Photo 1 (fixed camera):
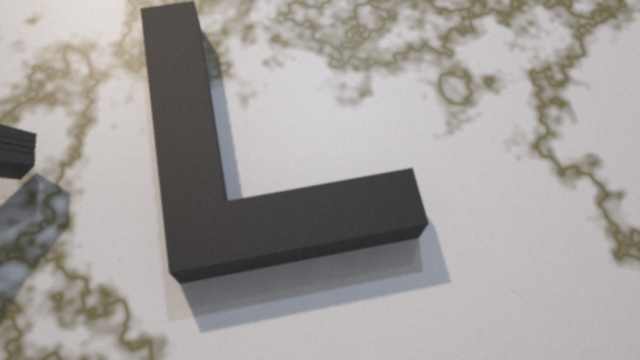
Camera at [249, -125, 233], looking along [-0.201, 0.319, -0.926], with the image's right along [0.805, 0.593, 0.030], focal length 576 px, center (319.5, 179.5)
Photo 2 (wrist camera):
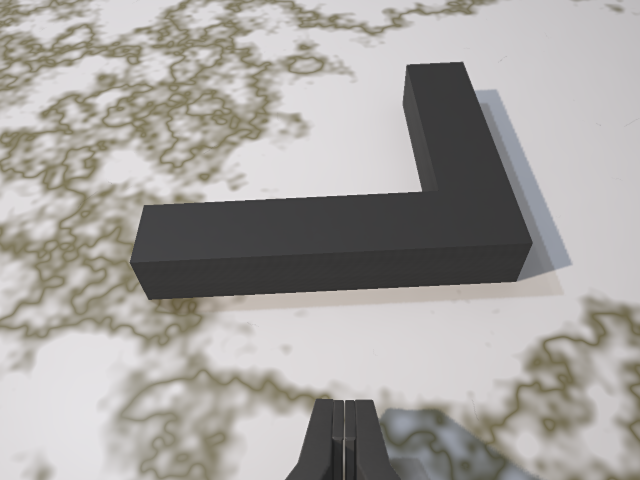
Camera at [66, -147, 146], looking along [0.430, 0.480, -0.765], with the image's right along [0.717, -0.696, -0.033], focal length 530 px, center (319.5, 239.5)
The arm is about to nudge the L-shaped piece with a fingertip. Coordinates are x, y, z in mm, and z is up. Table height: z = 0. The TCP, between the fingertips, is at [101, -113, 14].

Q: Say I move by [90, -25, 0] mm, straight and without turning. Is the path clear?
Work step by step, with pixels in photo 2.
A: Path of the gripper's tip: [344, 430] to [614, 278]
Height above the table: 14 mm to 14 mm
Nothing is in the way.
Answer: Yes.
